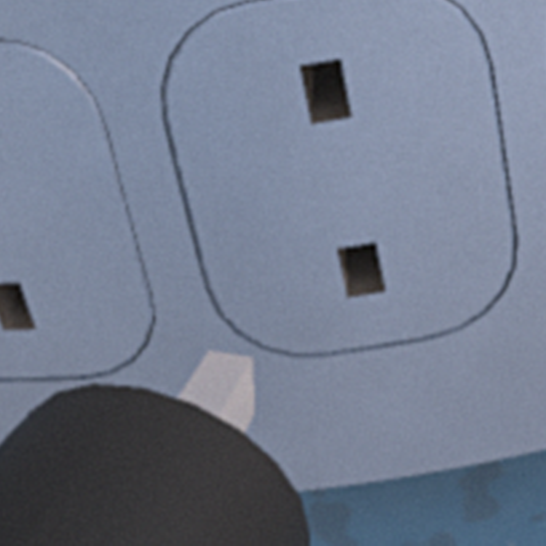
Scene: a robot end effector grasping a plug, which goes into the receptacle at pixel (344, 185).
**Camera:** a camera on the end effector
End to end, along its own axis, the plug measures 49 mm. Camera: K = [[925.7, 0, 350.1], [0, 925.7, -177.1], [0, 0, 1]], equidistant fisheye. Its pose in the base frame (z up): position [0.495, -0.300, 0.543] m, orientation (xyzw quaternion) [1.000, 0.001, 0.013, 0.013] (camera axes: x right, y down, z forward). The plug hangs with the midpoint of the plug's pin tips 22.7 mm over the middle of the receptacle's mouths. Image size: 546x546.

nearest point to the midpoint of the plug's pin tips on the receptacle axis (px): (349, 288)
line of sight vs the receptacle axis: 24°
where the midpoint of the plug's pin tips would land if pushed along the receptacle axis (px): (254, 345)
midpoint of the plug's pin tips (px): (239, 468)

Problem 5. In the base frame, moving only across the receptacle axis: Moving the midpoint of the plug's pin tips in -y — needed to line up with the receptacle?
no

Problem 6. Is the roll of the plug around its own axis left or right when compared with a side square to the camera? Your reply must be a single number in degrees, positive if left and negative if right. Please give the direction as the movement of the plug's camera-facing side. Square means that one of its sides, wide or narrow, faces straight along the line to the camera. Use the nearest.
22

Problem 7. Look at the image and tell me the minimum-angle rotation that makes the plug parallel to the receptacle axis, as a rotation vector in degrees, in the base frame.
[2, 12, 0]

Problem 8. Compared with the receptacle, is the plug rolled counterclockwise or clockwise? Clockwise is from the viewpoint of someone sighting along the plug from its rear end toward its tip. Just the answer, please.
clockwise

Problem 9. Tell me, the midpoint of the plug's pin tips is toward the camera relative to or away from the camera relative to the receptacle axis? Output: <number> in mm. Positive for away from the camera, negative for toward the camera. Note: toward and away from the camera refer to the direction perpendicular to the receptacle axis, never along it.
21.9

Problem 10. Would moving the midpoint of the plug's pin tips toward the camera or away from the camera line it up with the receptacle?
toward

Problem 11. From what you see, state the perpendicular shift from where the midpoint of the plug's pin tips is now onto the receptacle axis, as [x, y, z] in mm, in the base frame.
[10.4, 21.3, 0.0]

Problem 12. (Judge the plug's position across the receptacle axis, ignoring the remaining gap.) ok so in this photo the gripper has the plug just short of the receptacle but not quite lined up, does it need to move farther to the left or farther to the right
farther to the right

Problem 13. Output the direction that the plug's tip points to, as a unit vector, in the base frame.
[0.22, -0.03, -0.98]
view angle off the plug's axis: 43°
